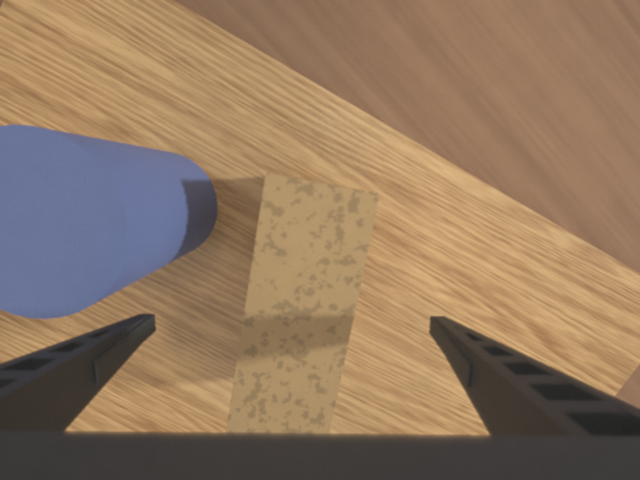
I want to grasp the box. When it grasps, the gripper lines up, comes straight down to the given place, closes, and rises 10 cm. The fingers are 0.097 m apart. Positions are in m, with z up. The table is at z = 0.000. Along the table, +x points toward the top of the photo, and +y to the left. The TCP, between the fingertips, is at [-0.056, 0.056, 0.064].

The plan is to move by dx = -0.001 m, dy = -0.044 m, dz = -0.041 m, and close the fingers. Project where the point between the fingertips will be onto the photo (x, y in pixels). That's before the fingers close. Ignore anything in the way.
[392, 291]

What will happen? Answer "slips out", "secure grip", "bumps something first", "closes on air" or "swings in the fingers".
bumps something first

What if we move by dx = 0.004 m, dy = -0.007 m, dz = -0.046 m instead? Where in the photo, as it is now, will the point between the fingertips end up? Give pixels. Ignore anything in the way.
[315, 276]

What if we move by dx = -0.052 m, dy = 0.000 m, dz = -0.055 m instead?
[302, 374]

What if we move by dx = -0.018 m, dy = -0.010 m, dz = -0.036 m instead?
[320, 328]

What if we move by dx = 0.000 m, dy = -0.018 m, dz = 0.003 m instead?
[344, 326]

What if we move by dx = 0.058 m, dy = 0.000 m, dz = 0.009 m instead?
[287, 153]

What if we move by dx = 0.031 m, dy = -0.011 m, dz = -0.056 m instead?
[323, 219]

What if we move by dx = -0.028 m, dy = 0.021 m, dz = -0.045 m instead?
[257, 339]

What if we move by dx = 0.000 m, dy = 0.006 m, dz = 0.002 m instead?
[274, 325]
